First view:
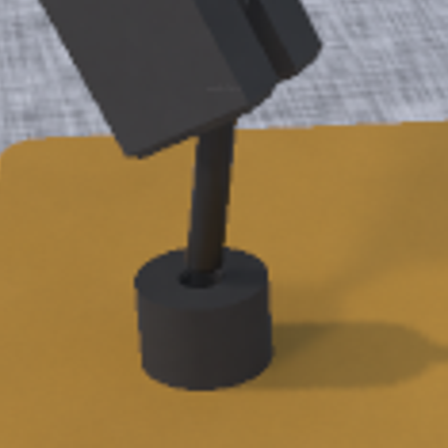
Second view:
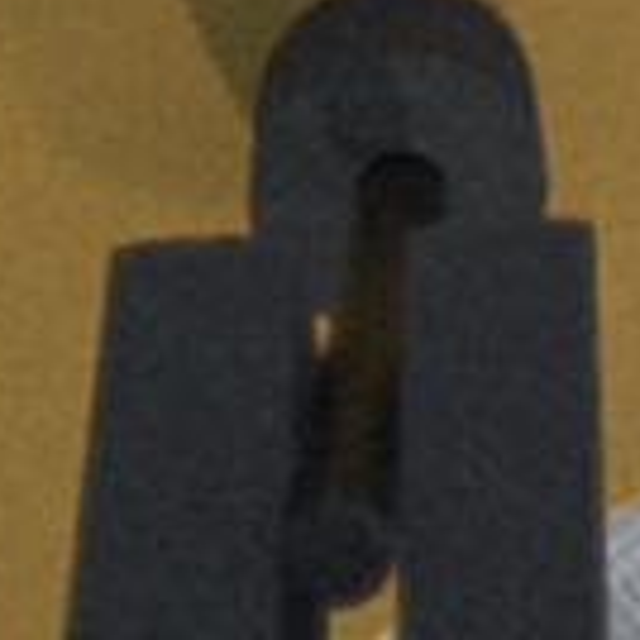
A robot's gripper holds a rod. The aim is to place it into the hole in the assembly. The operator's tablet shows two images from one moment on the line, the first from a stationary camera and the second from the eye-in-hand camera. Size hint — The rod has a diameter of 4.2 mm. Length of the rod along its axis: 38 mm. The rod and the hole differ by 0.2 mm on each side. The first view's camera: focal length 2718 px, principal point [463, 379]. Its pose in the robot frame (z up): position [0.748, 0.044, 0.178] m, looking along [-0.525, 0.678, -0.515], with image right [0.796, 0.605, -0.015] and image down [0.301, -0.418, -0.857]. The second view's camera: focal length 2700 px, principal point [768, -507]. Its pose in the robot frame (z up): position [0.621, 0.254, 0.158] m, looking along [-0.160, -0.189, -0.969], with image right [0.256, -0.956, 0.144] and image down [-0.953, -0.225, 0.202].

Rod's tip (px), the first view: [204, 266]
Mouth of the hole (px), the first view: [201, 277]
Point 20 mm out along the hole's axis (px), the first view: [189, 117]
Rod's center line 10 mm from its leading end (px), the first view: [211, 187]
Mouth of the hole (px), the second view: [399, 195]
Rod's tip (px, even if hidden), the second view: [401, 199]
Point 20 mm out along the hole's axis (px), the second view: [404, 405]
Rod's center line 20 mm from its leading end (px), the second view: [372, 359]
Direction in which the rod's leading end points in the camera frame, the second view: [-0.07, -0.08, 0.99]
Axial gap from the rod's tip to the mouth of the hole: 1.5 mm
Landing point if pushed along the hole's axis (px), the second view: [401, 186]
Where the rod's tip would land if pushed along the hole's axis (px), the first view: [204, 278]

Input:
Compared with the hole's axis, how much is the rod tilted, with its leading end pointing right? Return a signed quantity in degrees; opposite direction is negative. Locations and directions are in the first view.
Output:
-8

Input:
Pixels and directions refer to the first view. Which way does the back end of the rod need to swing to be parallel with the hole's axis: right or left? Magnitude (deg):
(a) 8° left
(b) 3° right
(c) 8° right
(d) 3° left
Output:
a

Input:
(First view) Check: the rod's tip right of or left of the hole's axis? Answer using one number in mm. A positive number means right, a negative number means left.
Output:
0.4

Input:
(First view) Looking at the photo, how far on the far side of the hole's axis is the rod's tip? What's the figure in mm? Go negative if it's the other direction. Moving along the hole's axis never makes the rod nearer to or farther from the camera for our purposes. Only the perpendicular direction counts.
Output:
-0.3
